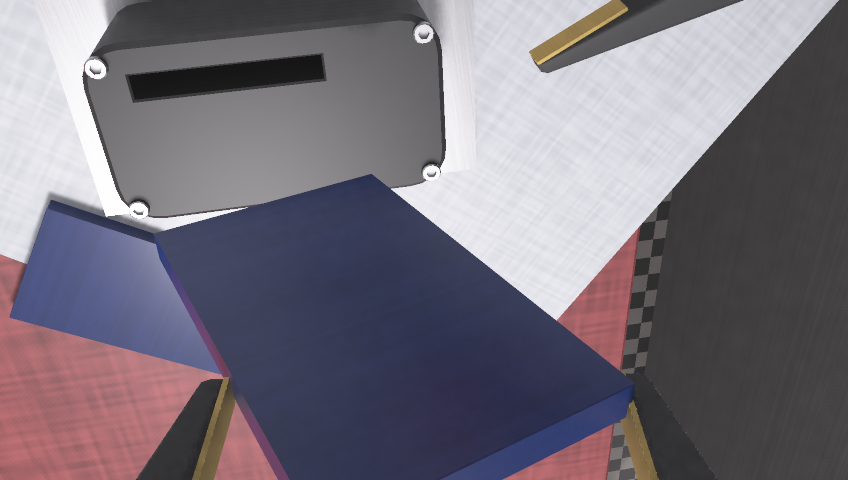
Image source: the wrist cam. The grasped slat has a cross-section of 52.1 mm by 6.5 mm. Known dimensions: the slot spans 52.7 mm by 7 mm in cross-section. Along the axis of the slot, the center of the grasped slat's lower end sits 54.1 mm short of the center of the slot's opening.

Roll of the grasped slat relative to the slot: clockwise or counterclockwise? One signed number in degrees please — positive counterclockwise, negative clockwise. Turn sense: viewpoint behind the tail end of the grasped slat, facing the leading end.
-2
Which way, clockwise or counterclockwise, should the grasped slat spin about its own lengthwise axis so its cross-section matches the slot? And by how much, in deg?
2 degrees counterclockwise
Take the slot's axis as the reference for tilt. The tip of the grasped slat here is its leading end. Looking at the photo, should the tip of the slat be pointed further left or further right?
It should be pointed further right.
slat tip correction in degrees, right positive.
20
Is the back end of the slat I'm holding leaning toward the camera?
Yes.
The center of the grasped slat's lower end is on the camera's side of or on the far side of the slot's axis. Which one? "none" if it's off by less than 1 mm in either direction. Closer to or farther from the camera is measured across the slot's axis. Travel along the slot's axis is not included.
Far side
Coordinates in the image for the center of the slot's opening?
[228, 77]
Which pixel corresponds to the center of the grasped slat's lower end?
[271, 213]
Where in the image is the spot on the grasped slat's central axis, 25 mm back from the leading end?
[313, 262]
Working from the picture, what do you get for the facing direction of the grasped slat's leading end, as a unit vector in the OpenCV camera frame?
[-0.50, -0.42, 0.75]
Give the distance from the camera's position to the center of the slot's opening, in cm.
22.1 cm
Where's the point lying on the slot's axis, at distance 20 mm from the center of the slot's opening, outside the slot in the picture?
[224, 105]
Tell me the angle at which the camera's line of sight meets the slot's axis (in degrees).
21
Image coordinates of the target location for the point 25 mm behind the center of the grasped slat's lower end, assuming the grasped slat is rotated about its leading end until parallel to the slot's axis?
[270, 276]
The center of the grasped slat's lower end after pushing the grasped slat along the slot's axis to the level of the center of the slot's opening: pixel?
[271, 120]
